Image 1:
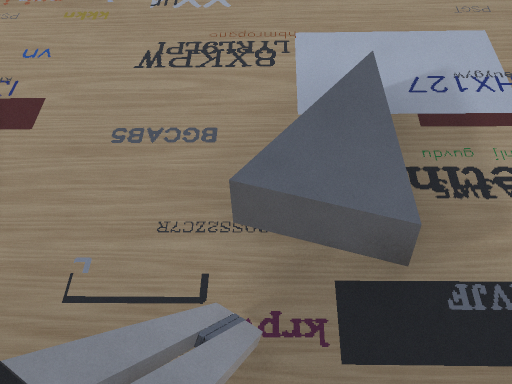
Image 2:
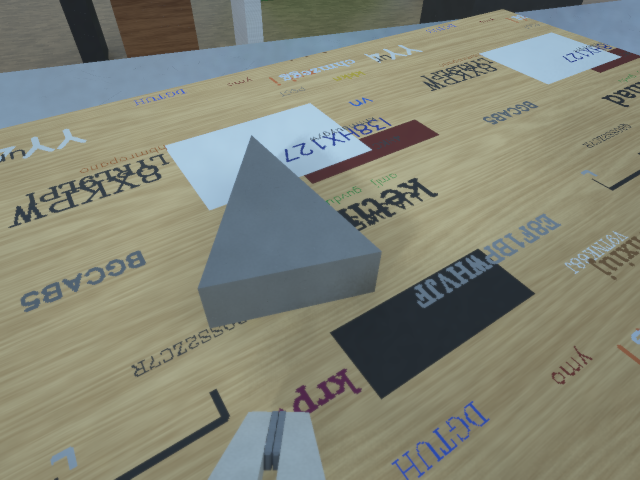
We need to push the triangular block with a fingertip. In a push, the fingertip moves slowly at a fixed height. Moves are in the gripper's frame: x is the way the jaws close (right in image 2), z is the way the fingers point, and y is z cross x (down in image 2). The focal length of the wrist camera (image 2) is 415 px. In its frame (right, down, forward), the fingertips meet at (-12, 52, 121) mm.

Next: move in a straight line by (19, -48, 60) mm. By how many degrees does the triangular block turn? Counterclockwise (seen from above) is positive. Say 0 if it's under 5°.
29

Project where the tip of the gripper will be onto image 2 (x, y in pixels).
(336, 234)

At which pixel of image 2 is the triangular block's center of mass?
(277, 234)

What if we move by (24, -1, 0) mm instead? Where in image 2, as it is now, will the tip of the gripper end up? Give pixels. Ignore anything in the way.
(361, 417)
